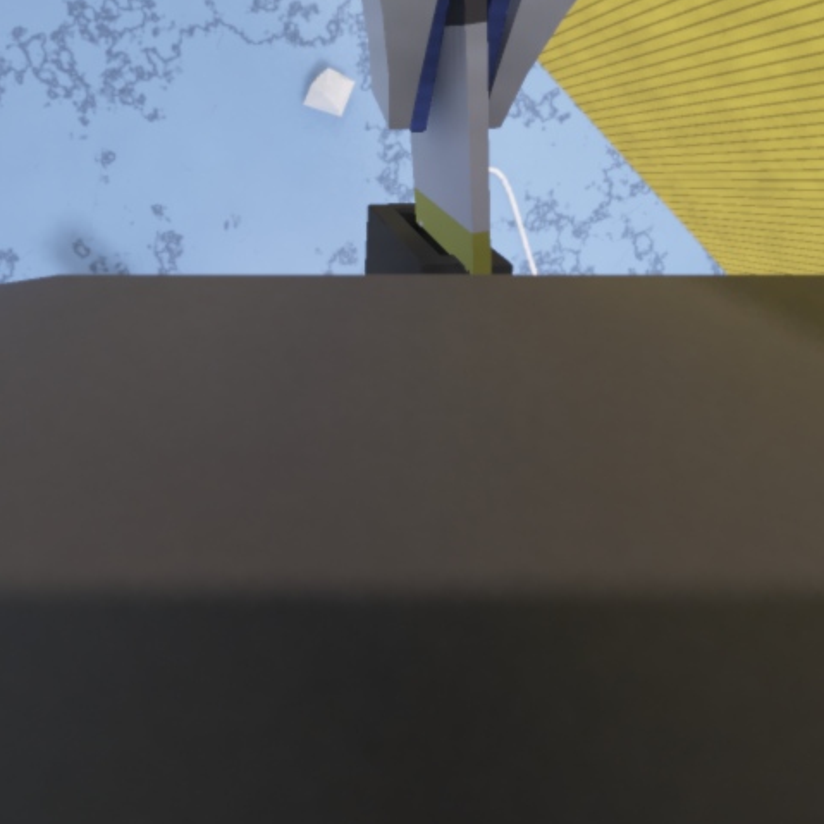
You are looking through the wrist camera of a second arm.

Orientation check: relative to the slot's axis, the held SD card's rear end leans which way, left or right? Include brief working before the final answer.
Leading end at (448, 245)
20 mm back along its center line: (440, 85)
If it were straight, that would be at (466, 83)
The difference has a component of 24.9 px left
At about 8.64 px/mm, that's 24.9 / 8.64 = 2.9 mm
Its rear end leans asin(2.9 / 20) = 8° that way, so its leading end points right
Answer: Left
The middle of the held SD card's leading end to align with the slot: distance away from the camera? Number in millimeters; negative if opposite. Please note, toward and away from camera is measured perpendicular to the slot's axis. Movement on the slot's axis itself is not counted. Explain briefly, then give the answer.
Leading end at (448, 245), slot at (429, 228)
Gap along the axis ≈ 1.9 mm
Pushed straight in, it lands at (447, 259)
Its miss has a component of 29.6 px towards the camera
Scale that way ≈ 1.98 px/mm
Offset = 29.6 / 1.98 = 14.9 mm
Answer: 14.9
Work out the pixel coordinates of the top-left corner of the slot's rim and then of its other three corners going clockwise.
(397, 208), (418, 208), (469, 253), (443, 254)
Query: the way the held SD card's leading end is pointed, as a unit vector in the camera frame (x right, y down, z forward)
[0.15, 0.89, 0.44]
